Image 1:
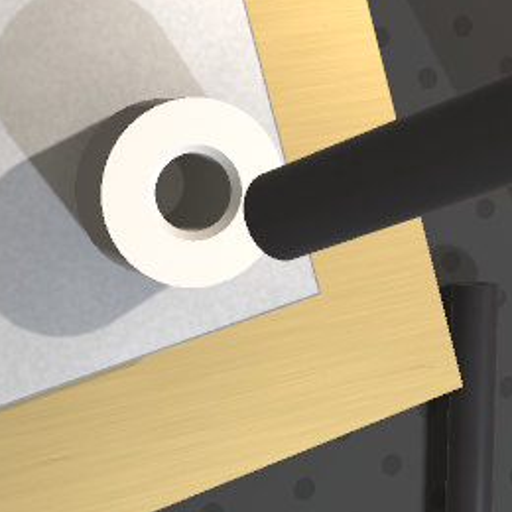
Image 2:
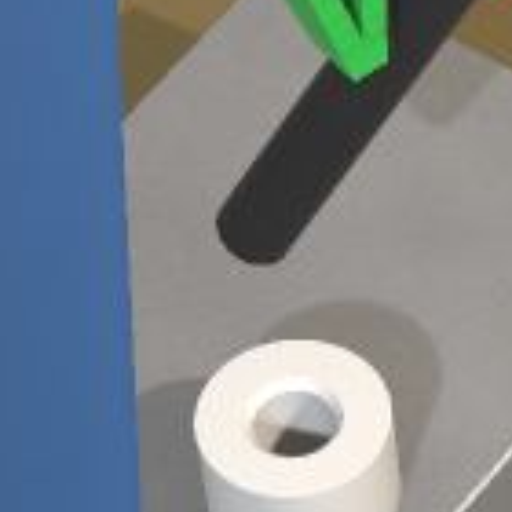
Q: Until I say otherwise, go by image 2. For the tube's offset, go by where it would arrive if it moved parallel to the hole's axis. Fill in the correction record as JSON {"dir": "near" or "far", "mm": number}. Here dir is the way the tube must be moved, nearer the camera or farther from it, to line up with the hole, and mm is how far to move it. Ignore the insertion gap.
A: {"dir": "near", "mm": 1}
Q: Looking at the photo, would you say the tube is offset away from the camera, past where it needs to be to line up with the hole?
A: Yes
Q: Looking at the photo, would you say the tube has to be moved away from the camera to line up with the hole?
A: No
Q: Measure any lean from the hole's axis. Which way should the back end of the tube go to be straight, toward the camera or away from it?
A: Away from the camera, by 10°.
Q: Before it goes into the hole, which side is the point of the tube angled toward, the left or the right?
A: It's angled toward the left.
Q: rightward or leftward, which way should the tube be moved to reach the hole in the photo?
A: rightward
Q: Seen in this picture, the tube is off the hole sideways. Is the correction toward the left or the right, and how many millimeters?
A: Toward the right, 1 mm
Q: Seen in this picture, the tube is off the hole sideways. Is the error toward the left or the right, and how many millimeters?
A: Toward the left, 1 mm
